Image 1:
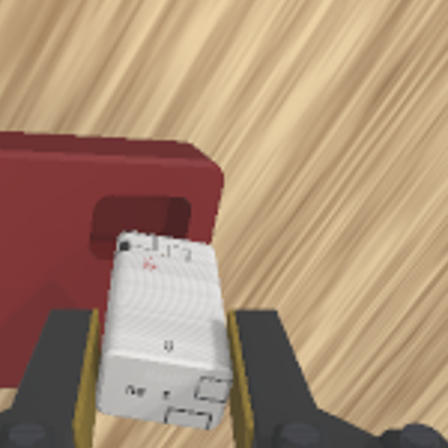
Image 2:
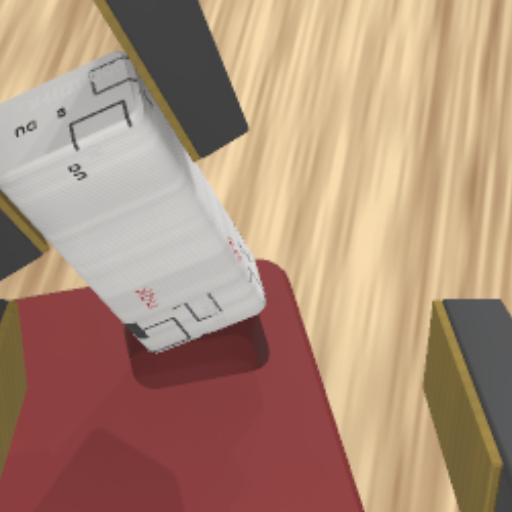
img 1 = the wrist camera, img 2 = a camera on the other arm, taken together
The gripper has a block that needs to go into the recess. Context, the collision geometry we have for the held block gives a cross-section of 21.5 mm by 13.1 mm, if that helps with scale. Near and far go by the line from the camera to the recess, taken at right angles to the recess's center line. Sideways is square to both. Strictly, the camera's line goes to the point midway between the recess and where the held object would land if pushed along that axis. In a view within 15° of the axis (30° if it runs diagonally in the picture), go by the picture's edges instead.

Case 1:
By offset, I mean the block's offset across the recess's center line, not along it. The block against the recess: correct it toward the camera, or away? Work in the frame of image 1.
toward the camera
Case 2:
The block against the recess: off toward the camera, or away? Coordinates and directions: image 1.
away
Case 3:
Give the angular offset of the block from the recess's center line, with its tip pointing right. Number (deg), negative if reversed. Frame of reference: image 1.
+15
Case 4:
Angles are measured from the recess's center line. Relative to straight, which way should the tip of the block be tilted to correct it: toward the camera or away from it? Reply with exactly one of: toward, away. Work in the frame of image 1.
toward
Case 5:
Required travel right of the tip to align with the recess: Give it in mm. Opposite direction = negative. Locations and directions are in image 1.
+1
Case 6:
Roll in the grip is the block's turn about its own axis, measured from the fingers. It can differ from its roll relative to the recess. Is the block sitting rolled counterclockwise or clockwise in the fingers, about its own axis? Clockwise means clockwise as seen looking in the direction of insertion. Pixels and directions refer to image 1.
clockwise
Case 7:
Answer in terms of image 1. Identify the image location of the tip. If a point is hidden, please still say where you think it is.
[163, 263]
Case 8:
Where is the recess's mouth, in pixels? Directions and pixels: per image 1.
[140, 228]
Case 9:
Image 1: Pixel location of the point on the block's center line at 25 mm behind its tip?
[163, 317]
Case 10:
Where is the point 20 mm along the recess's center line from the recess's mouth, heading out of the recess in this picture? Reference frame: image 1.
[172, 266]
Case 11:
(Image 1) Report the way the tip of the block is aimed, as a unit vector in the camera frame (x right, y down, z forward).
[0.02, -0.52, 0.85]
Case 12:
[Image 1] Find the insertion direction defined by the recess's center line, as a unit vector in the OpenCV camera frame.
[-0.35, -0.54, 0.76]
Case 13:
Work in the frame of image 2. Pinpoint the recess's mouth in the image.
[196, 341]
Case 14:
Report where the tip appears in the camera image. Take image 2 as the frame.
[201, 303]
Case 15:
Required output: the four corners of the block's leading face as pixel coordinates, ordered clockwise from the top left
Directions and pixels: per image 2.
[140, 297], [248, 253], [265, 309], [152, 353]
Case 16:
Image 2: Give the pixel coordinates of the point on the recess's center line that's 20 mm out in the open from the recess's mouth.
[197, 275]
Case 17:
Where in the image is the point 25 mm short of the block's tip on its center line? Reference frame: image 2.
[140, 223]
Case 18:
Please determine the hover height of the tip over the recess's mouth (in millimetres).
15
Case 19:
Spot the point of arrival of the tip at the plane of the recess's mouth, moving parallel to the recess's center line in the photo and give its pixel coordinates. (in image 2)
[199, 349]
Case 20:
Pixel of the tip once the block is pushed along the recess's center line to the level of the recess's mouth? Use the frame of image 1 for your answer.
[140, 235]
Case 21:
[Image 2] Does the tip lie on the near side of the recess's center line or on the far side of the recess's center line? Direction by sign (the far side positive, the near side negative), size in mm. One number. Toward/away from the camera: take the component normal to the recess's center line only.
-2
